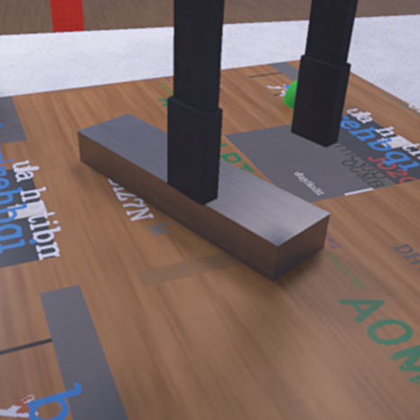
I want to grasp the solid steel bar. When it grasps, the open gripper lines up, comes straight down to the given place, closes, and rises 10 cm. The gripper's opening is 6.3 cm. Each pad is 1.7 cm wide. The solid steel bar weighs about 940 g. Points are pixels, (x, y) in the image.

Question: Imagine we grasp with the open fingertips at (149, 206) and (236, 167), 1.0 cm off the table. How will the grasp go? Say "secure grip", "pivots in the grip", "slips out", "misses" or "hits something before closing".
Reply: secure grip
